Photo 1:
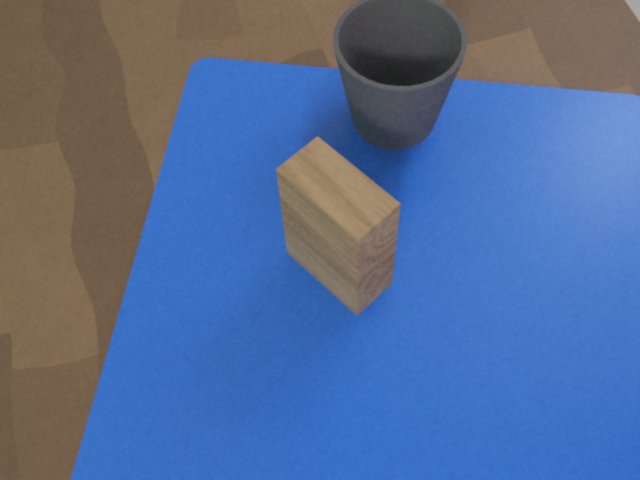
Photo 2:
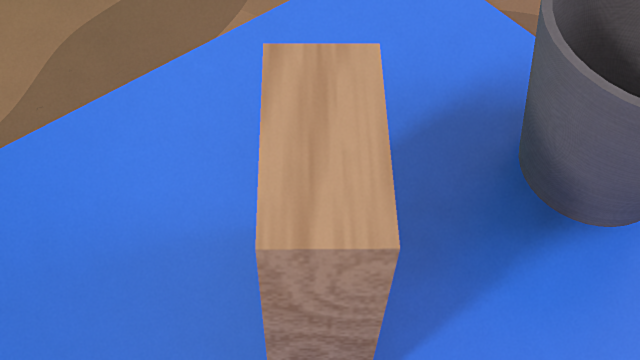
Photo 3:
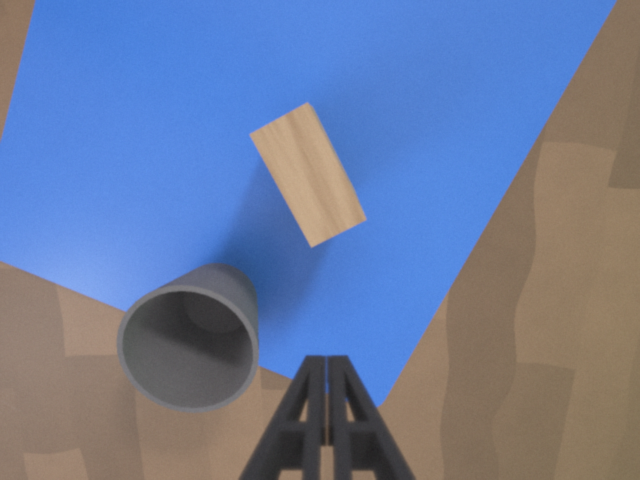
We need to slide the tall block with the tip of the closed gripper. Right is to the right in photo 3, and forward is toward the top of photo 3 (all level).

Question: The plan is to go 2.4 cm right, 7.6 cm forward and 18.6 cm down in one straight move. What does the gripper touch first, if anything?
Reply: Nothing
